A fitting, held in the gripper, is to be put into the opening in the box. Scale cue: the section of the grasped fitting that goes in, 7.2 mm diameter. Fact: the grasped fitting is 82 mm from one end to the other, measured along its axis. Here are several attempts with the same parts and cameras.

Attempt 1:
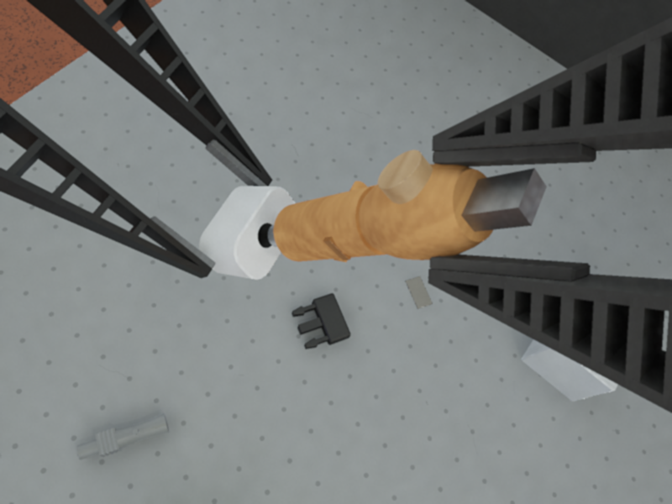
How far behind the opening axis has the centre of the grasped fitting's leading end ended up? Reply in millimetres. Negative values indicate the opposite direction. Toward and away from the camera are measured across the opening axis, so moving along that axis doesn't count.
1.9
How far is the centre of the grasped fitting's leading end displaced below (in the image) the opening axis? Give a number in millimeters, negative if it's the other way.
-0.3
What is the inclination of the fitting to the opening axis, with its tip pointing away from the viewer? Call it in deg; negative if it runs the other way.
13.4
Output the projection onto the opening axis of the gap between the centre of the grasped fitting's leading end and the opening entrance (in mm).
2.6

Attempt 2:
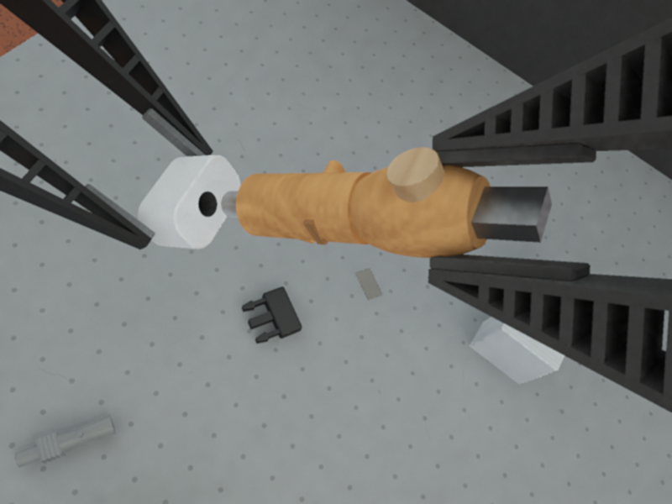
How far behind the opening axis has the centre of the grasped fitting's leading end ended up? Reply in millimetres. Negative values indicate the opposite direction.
-3.6
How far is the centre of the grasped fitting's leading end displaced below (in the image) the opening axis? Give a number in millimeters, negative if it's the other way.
-0.2
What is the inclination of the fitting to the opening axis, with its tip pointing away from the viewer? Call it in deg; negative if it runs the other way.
2.6
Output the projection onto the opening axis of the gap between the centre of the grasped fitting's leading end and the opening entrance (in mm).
12.5

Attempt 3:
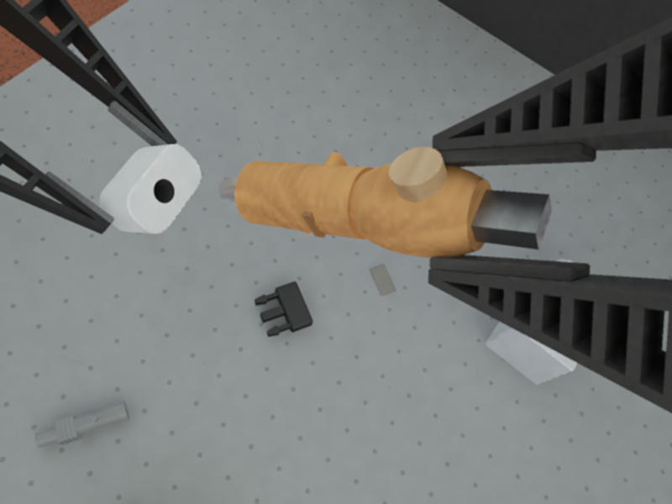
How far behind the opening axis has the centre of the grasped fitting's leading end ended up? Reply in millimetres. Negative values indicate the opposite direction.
0.0
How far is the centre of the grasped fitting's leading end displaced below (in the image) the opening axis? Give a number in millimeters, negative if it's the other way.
-0.2
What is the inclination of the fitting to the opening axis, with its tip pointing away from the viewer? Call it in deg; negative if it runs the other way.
-3.0
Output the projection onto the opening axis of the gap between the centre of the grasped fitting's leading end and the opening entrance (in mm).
29.6
